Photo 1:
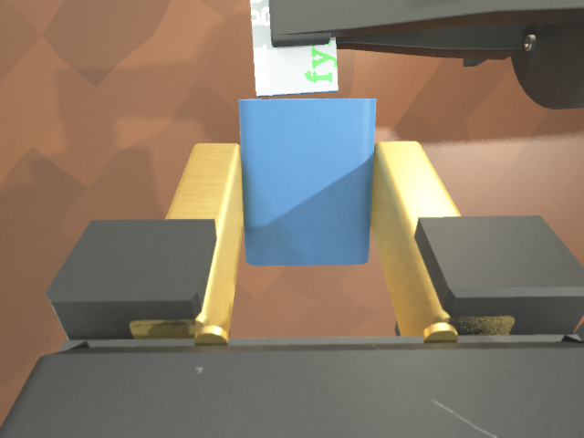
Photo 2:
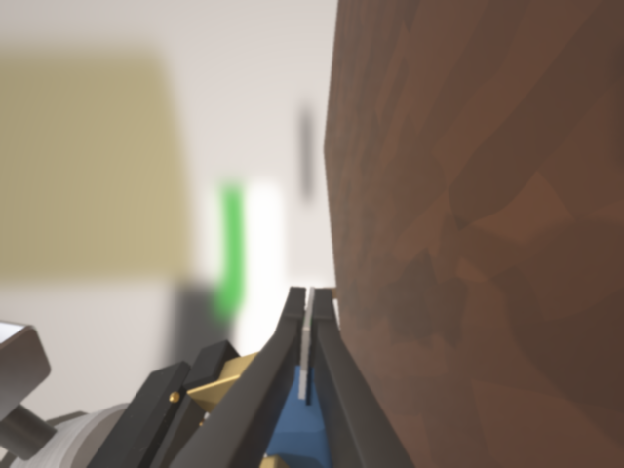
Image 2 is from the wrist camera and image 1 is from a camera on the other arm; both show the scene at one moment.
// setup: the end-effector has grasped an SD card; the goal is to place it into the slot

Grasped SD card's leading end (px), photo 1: (297,94)
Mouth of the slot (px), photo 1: (299,98)
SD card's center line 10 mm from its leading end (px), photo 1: (295,59)
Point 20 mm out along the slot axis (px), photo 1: (299,26)
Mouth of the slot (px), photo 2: (310,374)
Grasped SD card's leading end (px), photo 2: (305,370)
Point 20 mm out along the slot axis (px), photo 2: (304,337)
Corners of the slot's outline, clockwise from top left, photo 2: (308,349), (314,348), (312,405), (305,405)
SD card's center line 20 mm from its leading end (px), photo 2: (307,331)
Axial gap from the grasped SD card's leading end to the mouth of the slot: 1 mm
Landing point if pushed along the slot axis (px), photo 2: (305,372)
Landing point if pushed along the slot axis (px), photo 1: (297,99)

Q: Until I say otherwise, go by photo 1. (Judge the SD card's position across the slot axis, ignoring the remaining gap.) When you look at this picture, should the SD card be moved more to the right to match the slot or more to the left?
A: right

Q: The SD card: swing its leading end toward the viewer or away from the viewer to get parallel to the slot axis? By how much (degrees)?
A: 10° away

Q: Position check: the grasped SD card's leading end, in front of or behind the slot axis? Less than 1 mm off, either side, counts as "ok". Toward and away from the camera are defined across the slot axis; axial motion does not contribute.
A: In front

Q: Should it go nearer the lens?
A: No

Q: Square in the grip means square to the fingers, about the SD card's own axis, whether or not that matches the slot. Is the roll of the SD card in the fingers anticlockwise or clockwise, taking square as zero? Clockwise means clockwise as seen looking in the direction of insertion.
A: Clockwise

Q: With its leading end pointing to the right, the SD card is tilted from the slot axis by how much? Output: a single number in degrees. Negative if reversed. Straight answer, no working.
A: +3

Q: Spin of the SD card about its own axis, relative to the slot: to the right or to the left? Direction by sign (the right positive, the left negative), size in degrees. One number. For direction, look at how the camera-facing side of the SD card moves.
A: -2

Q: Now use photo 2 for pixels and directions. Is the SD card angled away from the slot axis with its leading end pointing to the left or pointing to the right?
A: Left

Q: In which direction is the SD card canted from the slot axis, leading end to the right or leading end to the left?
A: Left

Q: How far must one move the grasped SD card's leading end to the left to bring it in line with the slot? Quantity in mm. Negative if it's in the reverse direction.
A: -2

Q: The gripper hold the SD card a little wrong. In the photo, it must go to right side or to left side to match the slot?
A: Right side
